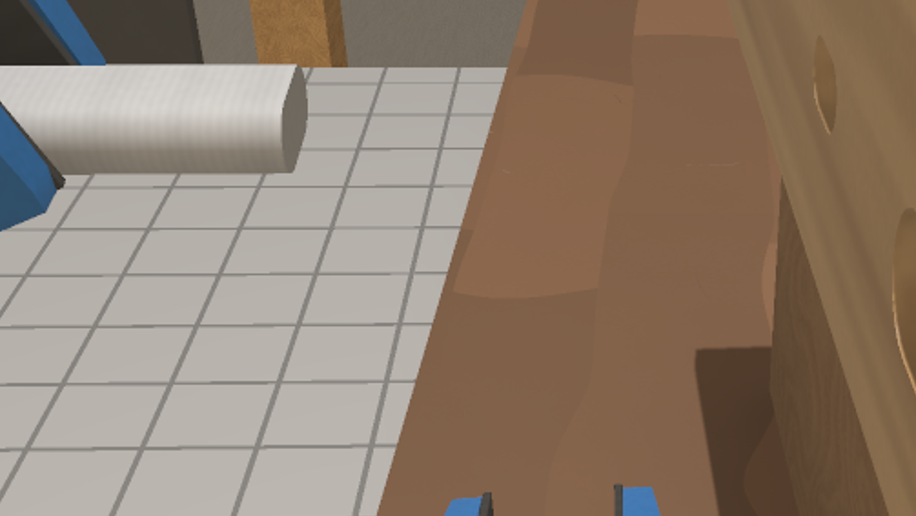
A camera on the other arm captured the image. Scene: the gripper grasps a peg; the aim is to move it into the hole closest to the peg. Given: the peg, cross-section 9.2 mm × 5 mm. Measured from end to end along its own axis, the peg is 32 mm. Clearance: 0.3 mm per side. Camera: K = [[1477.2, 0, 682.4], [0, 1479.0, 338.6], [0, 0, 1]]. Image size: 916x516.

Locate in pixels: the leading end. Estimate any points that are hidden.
[294, 118]
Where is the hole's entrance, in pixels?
[824, 83]
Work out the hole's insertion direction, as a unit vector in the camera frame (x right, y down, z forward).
[1.00, -0.04, 0.08]
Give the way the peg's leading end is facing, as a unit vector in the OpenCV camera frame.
[1.00, -0.01, 0.05]
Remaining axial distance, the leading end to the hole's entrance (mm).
37 mm
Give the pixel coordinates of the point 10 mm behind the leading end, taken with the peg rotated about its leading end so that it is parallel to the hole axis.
[141, 122]
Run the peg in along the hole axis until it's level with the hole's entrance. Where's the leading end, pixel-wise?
[847, 105]
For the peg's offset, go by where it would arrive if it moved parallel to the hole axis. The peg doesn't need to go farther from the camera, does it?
Yes, it does.
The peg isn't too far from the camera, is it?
No, it isn't.
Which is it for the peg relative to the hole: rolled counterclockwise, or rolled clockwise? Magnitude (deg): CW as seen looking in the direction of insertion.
Clockwise, 6°
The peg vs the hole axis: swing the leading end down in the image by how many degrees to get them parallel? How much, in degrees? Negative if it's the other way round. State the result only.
-1
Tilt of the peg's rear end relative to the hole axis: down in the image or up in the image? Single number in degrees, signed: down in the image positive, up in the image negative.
-1
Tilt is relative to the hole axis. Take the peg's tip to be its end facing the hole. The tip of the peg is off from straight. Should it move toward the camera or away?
away
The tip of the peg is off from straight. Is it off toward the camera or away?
toward
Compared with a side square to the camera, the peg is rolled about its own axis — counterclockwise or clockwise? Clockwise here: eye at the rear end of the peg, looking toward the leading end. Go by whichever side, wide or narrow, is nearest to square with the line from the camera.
Clockwise
